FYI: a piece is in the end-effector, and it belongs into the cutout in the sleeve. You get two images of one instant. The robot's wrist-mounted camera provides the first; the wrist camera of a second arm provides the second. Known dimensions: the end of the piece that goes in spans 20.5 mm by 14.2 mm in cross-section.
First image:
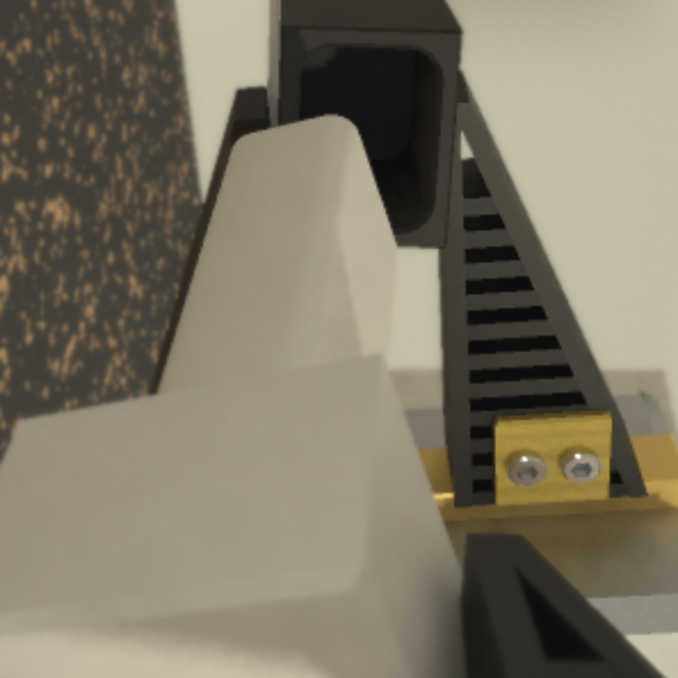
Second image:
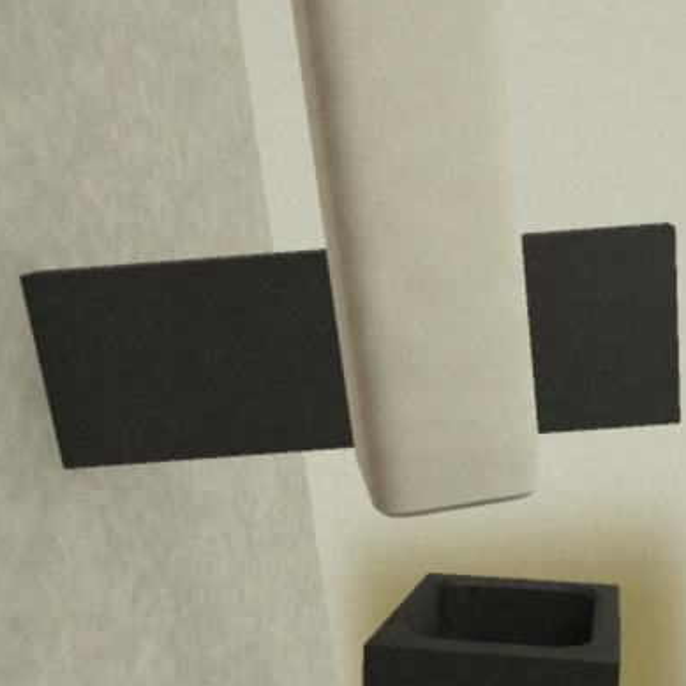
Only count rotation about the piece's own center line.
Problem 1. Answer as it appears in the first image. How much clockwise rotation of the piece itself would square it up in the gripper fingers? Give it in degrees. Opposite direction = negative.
20
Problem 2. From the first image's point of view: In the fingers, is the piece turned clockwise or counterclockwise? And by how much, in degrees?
Counterclockwise, 20°
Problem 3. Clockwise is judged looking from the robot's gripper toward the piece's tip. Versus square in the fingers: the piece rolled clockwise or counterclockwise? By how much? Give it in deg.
Counterclockwise, 20°
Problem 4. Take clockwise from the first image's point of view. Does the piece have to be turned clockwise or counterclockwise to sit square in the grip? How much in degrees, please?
Clockwise, 20°
